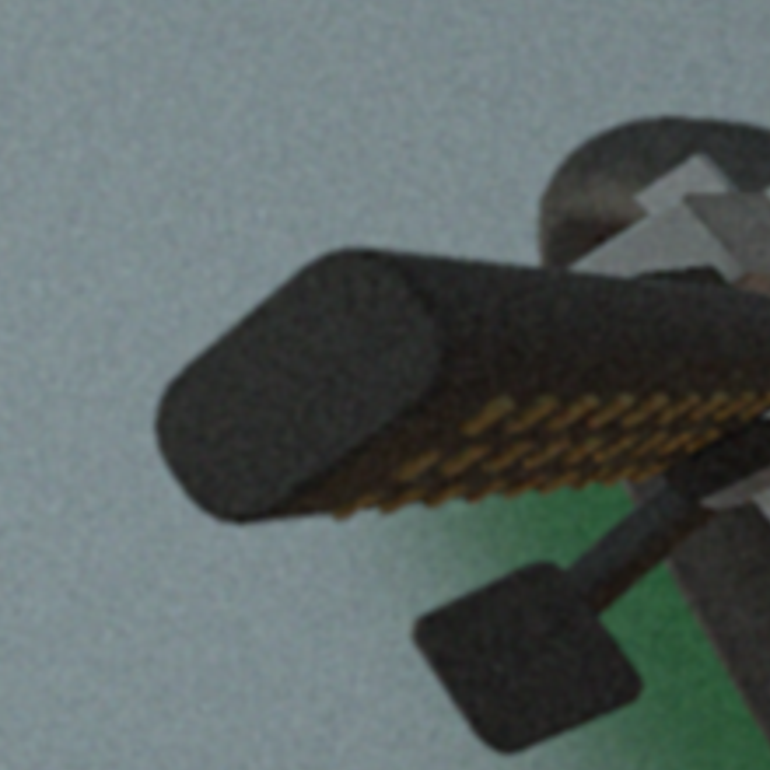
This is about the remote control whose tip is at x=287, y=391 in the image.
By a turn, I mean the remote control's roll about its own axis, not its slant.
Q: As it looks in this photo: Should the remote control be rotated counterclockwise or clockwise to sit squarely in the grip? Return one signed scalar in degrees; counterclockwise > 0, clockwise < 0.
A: -3

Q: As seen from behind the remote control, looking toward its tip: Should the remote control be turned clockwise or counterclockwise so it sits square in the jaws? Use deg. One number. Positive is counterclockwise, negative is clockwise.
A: 3

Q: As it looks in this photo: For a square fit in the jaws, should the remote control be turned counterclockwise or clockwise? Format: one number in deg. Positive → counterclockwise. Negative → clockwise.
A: -3

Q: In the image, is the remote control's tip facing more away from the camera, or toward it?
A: Toward
